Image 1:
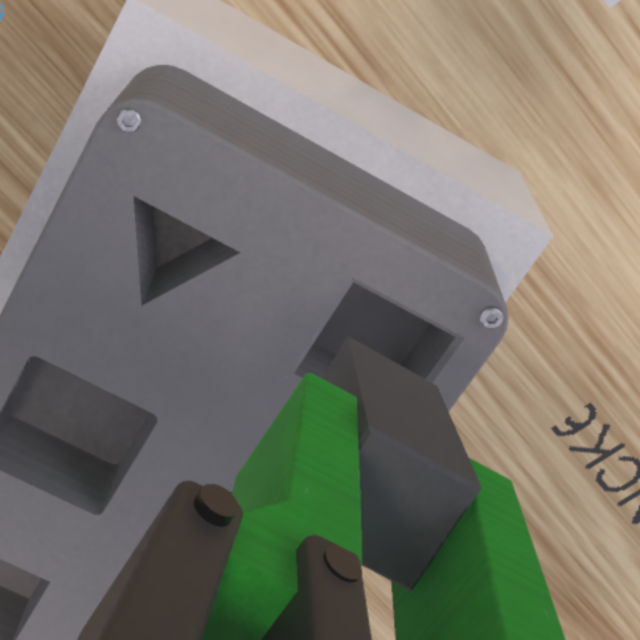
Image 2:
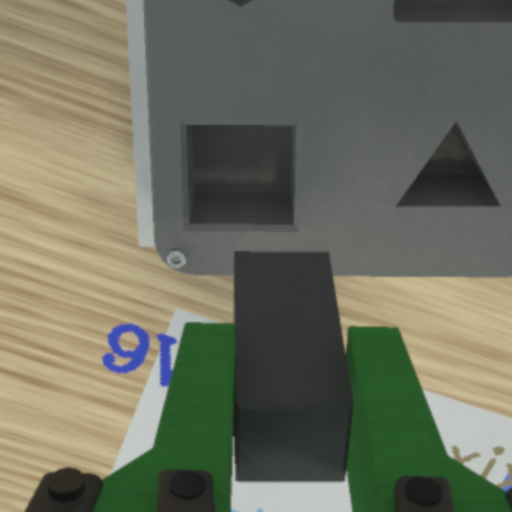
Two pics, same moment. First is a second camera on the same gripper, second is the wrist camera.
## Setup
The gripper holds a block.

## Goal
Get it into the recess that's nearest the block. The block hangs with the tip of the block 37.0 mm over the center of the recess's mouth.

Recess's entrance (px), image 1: (374, 358)
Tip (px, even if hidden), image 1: (365, 402)
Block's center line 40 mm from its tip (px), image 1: (390, 509)
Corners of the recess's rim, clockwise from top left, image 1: (353, 284), (456, 339), (393, 427), (293, 376)
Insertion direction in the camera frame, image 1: [0.03, -0.38, 0.93]
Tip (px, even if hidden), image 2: (279, 286)
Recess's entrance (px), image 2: (241, 177)
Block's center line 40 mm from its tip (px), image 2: (292, 443)
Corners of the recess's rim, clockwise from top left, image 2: (185, 126), (296, 127), (294, 227), (188, 226)
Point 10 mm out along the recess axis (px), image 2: (240, 194)
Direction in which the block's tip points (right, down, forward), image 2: [0.00, -0.53, 0.85]
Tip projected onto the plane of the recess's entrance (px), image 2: (275, 209)
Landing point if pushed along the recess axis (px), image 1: (360, 311)

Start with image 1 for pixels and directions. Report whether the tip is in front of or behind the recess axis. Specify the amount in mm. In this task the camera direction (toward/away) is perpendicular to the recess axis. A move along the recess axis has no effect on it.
In front, 11 mm

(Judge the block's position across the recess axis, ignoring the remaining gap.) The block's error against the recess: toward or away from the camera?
Toward

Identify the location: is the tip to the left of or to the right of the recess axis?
Left

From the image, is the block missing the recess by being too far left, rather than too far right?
Yes

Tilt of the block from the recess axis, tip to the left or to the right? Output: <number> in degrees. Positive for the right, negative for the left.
-4

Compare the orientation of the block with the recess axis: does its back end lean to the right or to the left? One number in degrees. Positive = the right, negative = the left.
4

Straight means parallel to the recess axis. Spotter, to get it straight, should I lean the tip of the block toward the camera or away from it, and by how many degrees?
Toward the camera, 9°

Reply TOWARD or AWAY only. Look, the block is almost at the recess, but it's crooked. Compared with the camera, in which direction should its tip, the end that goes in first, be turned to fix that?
TOWARD

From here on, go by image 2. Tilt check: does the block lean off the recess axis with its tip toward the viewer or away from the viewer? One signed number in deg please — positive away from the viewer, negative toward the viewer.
-10
